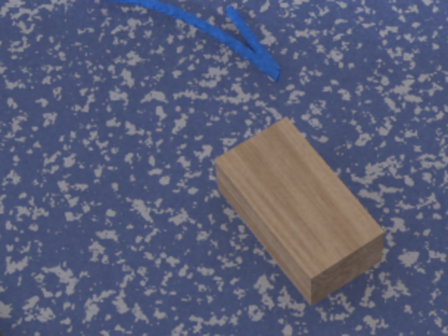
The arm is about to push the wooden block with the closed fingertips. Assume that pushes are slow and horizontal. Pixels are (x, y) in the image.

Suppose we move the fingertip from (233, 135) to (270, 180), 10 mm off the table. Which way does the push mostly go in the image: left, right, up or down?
down

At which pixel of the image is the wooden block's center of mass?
(298, 210)

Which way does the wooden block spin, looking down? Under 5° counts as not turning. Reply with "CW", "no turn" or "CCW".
no turn
